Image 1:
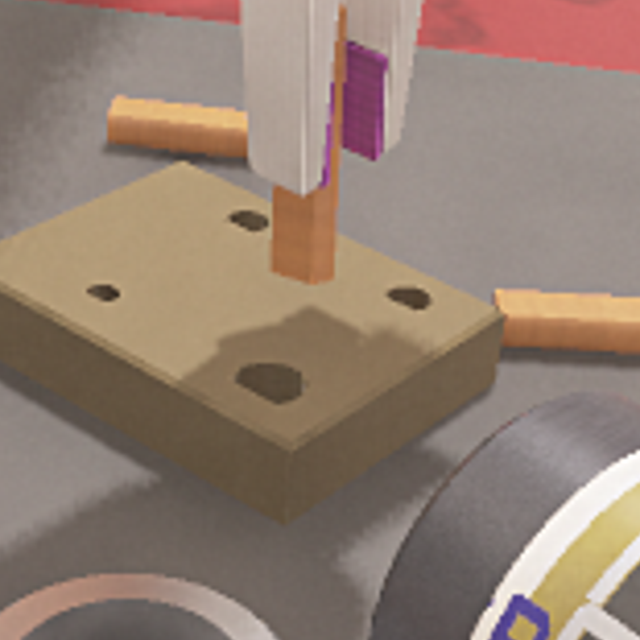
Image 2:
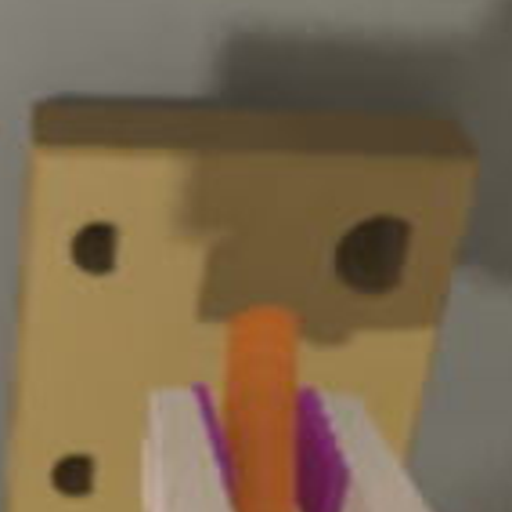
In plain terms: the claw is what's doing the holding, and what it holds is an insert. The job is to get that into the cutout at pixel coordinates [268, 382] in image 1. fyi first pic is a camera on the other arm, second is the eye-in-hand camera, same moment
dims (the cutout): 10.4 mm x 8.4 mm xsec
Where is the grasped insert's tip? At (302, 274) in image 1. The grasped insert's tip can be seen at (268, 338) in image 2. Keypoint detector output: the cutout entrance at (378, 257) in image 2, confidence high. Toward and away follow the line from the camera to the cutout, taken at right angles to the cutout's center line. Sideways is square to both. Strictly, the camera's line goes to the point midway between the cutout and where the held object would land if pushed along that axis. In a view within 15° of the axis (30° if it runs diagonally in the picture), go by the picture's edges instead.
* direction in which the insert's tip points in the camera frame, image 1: [-0.05, 0.97, 0.25]
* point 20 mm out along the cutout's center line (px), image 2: (416, 342)
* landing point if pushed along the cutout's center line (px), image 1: (297, 330)
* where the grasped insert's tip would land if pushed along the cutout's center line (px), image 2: (256, 298)
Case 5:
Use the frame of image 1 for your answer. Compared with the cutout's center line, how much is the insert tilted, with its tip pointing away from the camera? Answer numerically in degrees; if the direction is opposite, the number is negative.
-12.2
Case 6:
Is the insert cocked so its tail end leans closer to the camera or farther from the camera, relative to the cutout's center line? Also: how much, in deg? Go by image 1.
farther, 12.2 deg
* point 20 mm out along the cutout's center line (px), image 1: (278, 260)
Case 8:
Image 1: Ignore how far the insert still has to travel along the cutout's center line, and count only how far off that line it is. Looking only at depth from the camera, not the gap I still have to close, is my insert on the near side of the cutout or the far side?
It's on the far side.
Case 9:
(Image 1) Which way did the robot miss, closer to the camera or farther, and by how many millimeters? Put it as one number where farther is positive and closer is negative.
+14.5 mm
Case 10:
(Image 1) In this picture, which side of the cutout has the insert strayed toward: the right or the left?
It has strayed toward the right.
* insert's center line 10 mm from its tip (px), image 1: (305, 209)
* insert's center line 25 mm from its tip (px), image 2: (262, 487)
